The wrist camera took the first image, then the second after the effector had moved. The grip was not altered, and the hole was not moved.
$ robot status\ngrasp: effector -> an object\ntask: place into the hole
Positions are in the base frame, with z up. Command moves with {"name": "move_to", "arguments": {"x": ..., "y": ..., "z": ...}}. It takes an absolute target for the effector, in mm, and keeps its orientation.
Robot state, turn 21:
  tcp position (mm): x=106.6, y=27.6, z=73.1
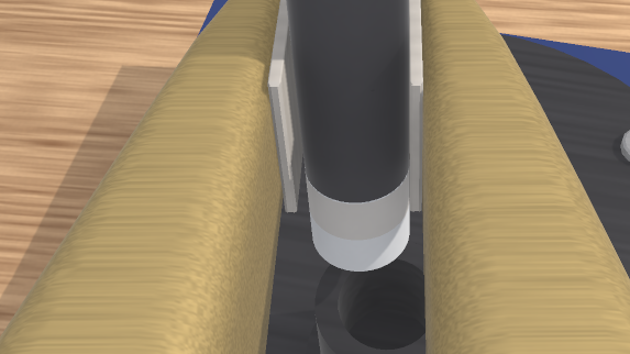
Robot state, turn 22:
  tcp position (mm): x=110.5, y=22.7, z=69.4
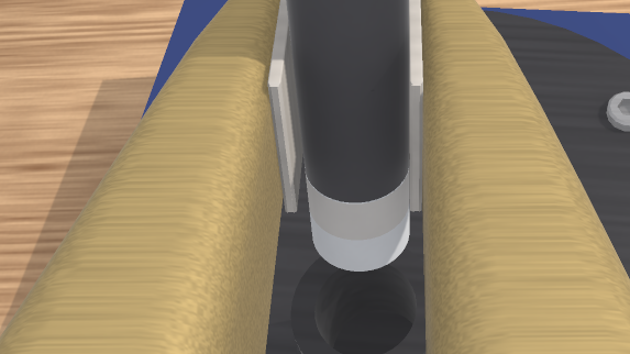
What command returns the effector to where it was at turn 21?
{"name": "move_to", "arguments": {"x": 106.6, "y": 27.6, "z": 73.1}}
